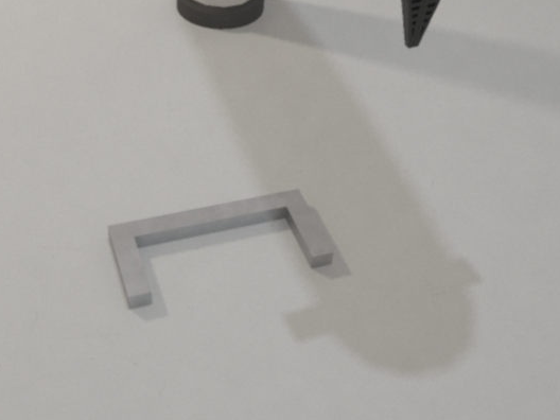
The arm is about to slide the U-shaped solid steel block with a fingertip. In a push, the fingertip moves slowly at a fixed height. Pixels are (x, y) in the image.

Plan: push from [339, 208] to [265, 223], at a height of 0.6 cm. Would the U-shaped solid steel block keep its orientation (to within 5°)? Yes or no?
Yes
